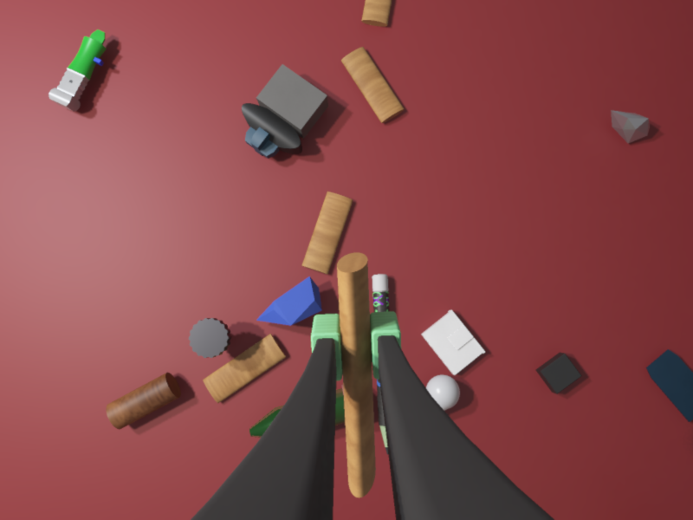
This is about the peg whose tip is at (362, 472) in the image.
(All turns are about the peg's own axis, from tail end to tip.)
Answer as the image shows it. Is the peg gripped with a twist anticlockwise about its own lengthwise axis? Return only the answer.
No

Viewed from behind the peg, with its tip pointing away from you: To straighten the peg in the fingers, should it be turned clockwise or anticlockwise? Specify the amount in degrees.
6.1° anticlockwise

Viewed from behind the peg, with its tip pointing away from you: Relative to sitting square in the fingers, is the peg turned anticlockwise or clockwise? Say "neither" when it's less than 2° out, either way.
Clockwise
